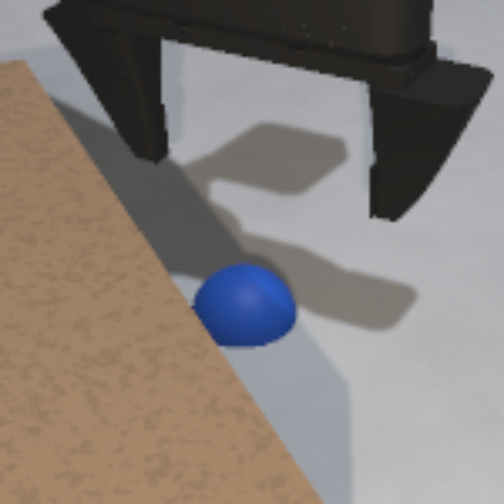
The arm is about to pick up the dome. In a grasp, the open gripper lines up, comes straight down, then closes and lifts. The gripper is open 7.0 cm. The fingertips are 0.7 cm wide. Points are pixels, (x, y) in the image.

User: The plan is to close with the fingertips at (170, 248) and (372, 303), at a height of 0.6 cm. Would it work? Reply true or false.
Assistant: false
